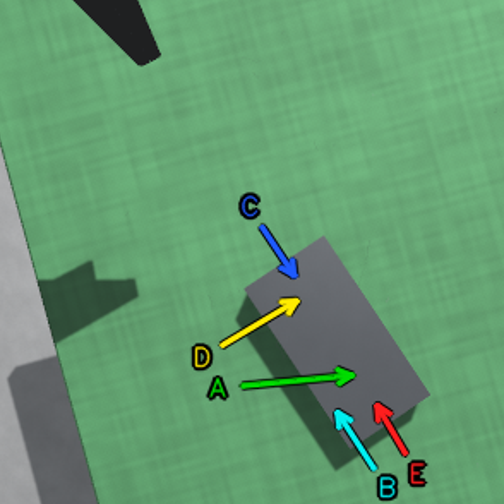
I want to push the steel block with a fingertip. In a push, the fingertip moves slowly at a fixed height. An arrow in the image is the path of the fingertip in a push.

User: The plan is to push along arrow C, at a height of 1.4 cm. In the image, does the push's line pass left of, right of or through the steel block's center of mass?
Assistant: Through it

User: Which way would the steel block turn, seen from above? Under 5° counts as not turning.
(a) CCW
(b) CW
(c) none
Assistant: c
